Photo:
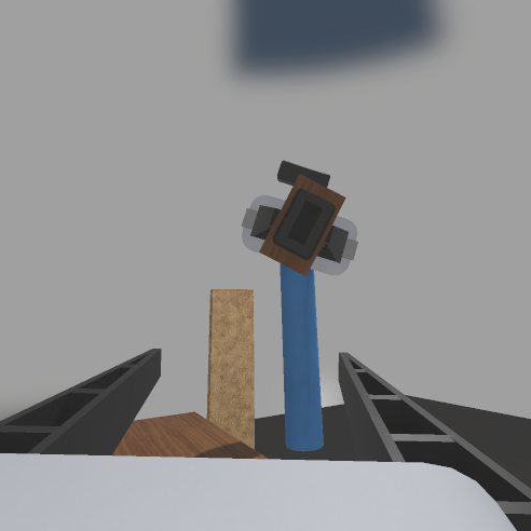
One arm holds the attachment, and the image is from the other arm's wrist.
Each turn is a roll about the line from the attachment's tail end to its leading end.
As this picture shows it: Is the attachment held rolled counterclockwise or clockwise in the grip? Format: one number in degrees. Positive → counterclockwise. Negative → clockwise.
-10

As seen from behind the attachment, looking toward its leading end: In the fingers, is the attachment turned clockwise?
no

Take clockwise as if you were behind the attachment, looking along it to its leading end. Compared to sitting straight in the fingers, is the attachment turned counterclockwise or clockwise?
counterclockwise

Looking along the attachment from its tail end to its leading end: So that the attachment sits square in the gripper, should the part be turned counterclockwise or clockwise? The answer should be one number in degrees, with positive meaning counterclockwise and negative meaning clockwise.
-10
